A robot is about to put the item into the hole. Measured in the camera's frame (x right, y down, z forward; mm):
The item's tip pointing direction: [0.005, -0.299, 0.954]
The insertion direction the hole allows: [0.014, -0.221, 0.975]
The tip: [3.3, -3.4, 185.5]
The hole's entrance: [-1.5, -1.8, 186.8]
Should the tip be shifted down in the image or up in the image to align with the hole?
Down
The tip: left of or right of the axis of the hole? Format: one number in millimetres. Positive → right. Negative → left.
4.8
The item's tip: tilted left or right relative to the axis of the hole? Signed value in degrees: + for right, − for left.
0
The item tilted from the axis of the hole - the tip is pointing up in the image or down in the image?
Up
